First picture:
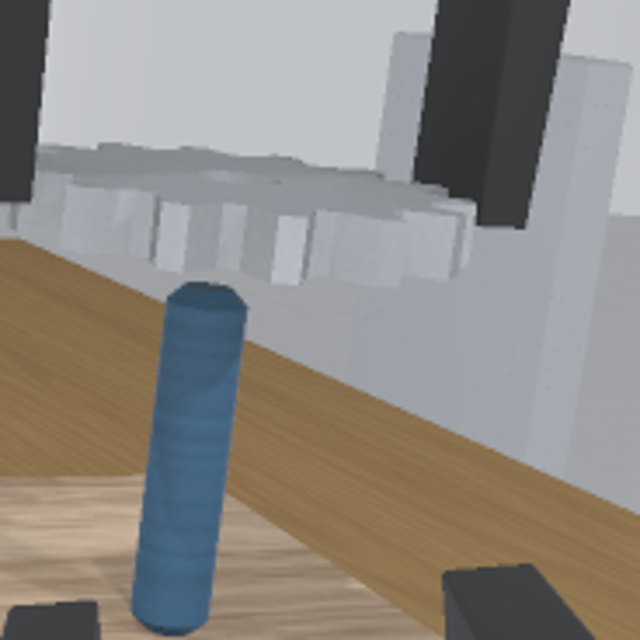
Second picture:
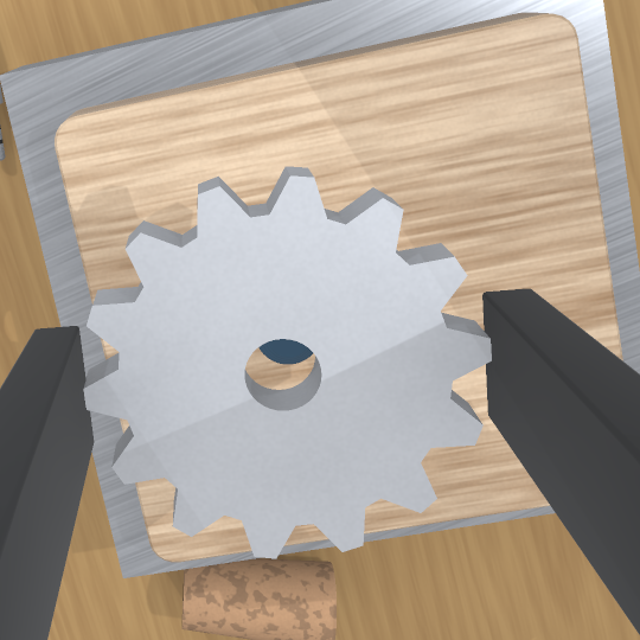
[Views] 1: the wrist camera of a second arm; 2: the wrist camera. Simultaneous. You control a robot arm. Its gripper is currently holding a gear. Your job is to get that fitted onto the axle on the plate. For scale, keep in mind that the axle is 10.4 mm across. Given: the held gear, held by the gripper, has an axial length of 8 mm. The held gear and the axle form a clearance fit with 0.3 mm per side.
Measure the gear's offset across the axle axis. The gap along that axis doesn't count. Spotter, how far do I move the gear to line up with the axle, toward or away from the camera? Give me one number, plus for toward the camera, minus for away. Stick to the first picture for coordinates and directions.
+1 mm
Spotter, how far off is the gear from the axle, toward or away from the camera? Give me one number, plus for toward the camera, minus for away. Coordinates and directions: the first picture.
-1 mm
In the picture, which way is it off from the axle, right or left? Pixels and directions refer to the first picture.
right
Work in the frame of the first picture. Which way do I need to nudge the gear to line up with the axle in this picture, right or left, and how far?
Left, 2 mm
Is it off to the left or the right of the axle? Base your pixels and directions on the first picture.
right
